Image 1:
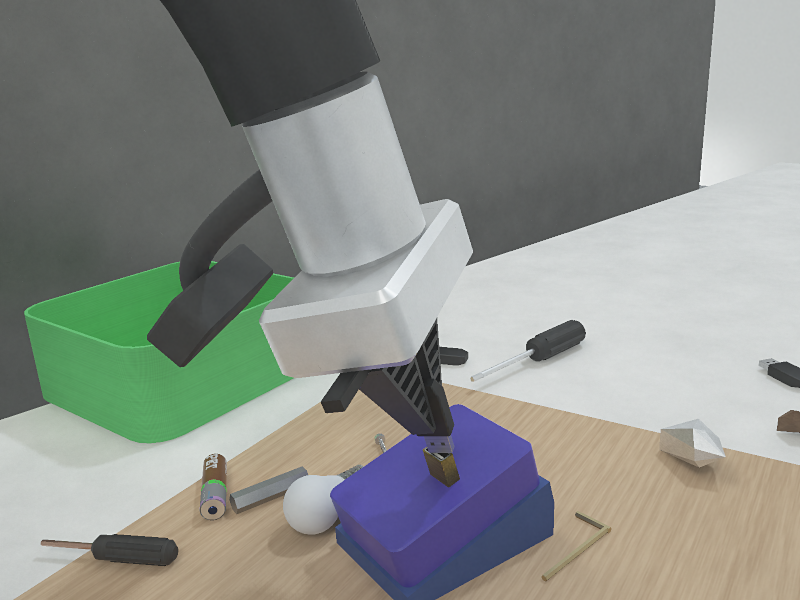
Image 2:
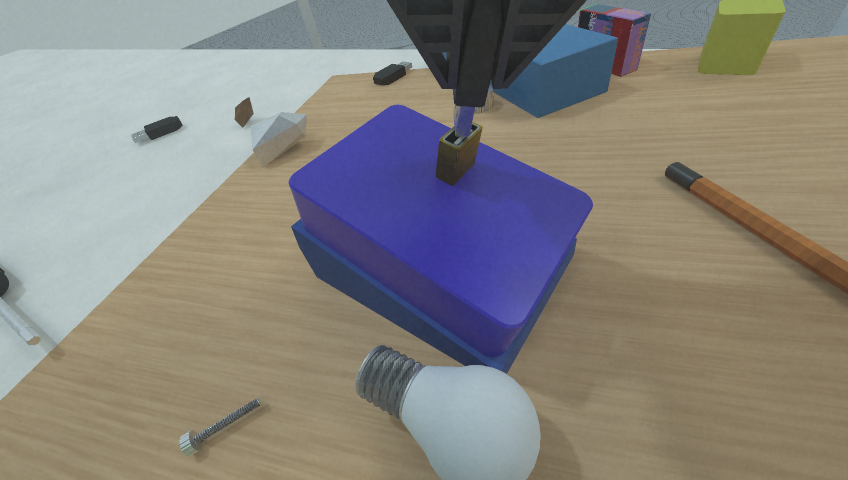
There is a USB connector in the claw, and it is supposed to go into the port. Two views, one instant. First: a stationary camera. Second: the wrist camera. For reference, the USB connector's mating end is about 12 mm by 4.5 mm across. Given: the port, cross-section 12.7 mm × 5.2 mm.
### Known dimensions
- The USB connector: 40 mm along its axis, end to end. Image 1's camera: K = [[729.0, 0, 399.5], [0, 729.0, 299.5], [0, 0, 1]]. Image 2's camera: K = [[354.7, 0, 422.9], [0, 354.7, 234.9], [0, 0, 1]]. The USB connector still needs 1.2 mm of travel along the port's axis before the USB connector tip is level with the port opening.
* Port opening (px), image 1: (437, 451)
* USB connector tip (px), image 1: (441, 449)
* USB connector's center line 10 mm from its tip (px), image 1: (436, 433)
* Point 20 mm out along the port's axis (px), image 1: (427, 419)
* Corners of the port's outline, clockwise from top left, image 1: (425, 449), (433, 443), (449, 454), (441, 460)
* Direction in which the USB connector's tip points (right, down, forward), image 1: [0.26, 0.85, 0.46]
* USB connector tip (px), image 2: (460, 125)
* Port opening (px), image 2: (461, 133)
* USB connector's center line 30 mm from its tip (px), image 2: (478, 26)
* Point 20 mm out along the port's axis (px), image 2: (471, 73)
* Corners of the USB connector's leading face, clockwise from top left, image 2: (453, 113), (466, 114), (469, 137), (455, 136)
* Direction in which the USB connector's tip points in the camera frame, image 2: [-0.07, 0.60, 0.80]
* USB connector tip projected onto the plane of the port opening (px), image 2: (460, 128)
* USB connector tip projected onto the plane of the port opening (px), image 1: (442, 451)

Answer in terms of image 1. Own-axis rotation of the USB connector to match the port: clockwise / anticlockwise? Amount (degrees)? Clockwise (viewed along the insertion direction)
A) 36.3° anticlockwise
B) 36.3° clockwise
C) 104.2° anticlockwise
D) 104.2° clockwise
B

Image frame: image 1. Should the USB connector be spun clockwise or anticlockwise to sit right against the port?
clockwise

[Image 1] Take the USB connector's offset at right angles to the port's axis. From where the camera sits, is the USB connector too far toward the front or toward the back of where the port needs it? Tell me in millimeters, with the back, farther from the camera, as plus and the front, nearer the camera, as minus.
-1.0 mm

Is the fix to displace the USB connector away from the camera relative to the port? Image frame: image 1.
Yes

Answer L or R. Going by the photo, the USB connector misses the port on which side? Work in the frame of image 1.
R

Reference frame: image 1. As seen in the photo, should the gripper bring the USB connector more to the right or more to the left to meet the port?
It should bring it more to the left.

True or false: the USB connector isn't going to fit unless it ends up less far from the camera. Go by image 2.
True

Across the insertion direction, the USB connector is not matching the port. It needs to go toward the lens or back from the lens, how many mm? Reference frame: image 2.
Toward the lens, 2.4 mm.
